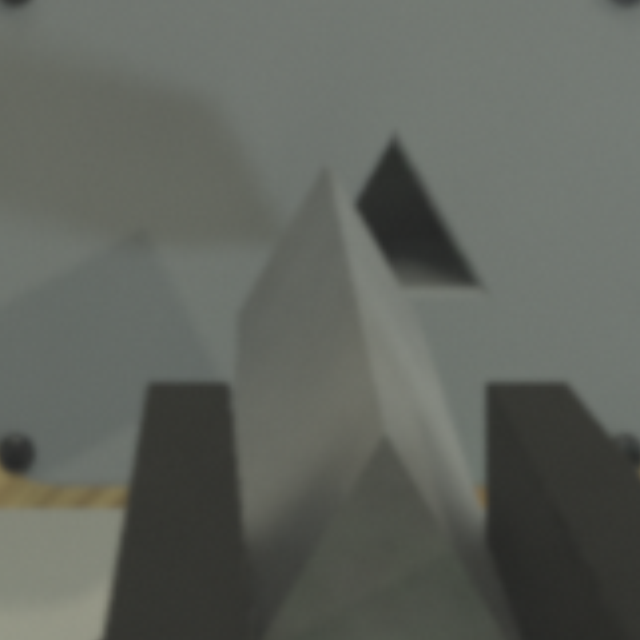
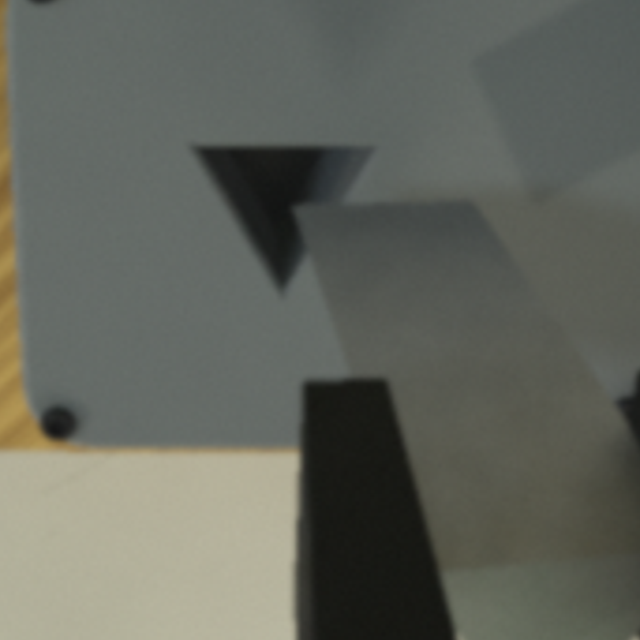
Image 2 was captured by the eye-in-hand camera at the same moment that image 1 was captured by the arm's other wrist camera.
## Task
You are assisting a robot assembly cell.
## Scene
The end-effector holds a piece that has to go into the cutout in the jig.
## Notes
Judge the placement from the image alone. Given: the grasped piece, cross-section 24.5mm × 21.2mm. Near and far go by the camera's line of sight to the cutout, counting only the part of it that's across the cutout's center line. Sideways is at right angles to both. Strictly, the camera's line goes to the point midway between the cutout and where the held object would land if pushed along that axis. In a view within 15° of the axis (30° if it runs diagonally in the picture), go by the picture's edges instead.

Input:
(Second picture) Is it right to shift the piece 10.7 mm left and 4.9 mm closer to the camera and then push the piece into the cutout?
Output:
No. Swing the piece's rear end 3° left, pivoting on its tip. Then make that move, and guide it straight in.
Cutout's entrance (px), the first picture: (393, 239)
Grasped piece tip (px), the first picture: (326, 263)
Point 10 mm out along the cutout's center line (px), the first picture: (404, 261)
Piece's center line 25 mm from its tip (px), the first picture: (338, 333)
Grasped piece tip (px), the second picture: (380, 251)
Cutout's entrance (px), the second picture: (287, 197)
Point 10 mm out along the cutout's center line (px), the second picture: (291, 222)
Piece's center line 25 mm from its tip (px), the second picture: (419, 332)
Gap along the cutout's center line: 16.5 mm
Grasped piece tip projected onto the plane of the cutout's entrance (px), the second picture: (366, 208)
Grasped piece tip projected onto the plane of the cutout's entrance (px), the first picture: (314, 227)

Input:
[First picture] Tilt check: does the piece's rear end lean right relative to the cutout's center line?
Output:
No

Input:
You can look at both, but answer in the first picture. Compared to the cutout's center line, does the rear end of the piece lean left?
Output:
Yes
